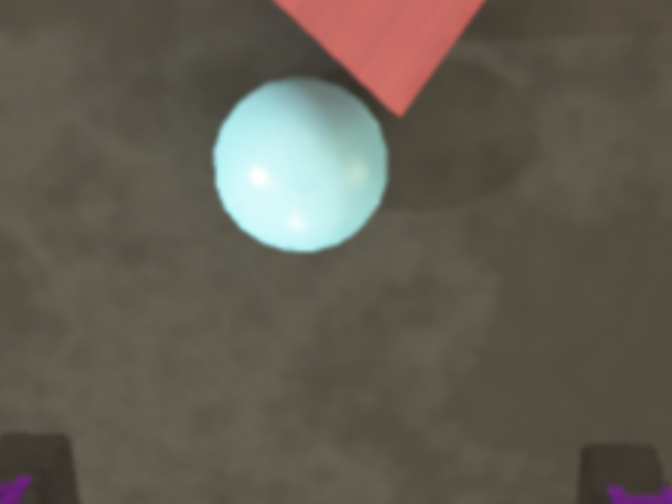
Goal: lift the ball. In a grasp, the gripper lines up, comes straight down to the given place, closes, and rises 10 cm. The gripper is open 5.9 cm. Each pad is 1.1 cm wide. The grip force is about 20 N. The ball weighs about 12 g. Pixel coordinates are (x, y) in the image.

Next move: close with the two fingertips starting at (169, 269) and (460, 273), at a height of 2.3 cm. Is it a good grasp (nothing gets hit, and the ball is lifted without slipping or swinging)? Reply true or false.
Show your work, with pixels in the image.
Way in: clear.
The fingers overlap it by 0.1 cm from their tips.
They only catch its edge, so the first finger pushes it aside.
Answer: false
